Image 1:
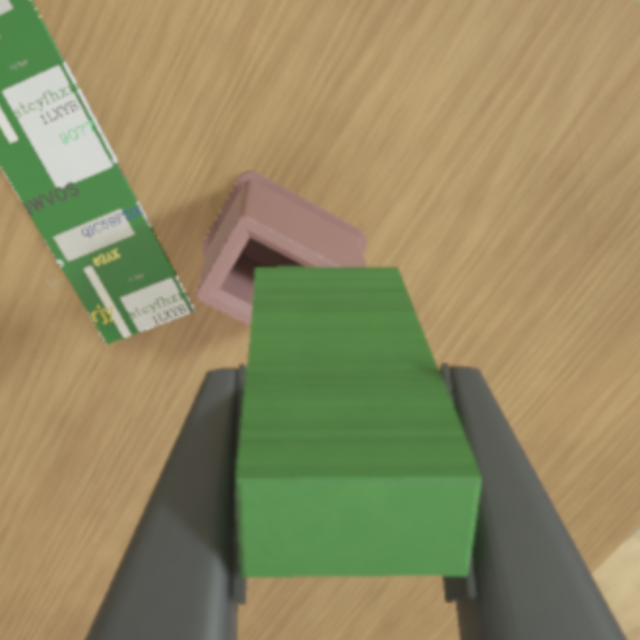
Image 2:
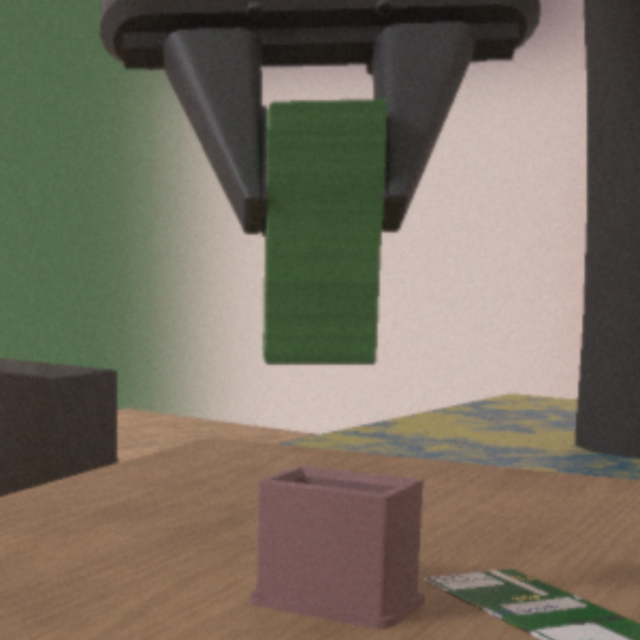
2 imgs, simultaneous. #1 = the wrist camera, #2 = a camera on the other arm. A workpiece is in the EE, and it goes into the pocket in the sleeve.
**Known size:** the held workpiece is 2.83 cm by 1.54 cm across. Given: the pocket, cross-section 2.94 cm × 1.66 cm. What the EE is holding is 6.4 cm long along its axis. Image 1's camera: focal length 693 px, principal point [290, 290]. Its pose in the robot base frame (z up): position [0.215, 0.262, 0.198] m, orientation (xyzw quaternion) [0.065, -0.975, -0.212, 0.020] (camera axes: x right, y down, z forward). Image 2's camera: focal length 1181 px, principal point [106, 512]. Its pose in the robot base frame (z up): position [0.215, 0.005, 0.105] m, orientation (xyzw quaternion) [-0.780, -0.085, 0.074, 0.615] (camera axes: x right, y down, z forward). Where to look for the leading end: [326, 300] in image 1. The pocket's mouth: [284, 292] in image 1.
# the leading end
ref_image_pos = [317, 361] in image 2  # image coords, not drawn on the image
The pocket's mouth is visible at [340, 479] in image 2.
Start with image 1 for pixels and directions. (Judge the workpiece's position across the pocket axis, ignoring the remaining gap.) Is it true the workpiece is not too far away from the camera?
Yes

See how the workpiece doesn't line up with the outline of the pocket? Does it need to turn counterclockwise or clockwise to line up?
clockwise

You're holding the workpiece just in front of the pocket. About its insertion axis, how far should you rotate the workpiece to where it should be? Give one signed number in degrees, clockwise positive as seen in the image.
+29.9°

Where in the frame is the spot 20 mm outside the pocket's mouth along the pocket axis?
[284, 328]

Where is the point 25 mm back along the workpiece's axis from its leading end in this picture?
[334, 363]

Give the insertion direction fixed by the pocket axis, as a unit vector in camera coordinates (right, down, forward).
[-0.01, -0.42, 0.91]

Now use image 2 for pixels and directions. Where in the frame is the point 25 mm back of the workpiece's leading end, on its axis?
[320, 264]

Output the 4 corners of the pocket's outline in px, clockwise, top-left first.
[279, 479], [305, 469], [402, 480], [378, 491]

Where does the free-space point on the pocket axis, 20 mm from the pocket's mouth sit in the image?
[343, 408]

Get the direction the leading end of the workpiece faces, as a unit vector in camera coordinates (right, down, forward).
[0.01, 0.97, 0.23]

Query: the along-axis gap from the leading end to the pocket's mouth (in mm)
34.5

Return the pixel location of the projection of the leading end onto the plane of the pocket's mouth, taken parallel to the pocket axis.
[313, 490]

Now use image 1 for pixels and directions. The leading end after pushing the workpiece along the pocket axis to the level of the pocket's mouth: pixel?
[318, 241]
